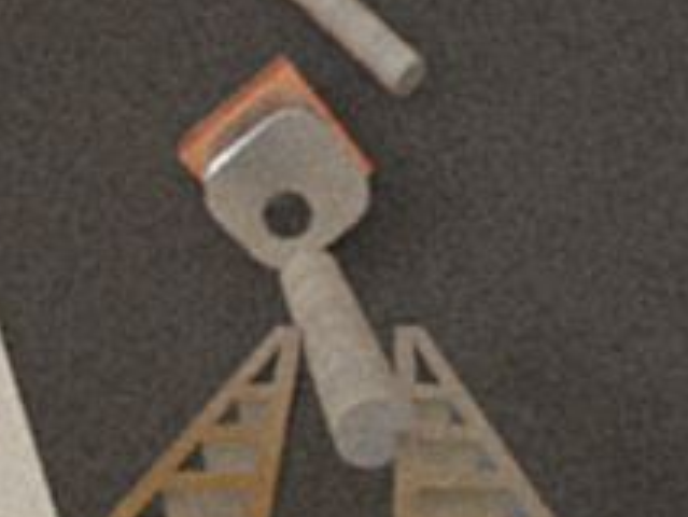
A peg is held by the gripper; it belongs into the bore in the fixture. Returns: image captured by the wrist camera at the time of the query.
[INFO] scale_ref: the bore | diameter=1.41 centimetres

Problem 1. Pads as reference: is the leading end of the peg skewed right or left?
left

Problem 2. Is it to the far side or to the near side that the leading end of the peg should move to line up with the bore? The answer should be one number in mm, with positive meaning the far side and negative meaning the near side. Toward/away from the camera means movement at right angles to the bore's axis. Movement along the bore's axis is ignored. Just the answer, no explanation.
-0.3

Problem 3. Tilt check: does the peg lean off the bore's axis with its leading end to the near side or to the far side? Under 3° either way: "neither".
neither

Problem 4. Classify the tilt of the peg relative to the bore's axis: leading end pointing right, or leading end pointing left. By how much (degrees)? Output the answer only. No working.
2° left

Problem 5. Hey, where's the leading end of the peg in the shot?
(310, 275)

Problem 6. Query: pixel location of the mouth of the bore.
(287, 215)

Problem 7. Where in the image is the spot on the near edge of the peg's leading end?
(302, 249)

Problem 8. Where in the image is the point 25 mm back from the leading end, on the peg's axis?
(330, 324)

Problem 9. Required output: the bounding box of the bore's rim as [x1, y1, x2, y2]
[261, 191, 313, 239]

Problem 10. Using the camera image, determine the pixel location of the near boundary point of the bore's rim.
(280, 191)

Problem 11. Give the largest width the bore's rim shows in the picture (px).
52

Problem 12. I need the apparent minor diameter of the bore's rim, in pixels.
49

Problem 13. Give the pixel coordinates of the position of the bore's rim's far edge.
(294, 238)

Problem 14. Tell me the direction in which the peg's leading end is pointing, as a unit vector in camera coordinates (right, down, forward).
[-0.28, -0.46, 0.85]

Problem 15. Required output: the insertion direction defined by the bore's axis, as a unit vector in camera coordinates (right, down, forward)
[-0.24, -0.47, 0.85]

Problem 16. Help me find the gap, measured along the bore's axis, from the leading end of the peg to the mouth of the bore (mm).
40.1

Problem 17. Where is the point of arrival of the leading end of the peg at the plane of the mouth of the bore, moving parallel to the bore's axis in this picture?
(291, 215)

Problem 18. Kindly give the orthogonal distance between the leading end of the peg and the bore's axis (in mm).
1.0
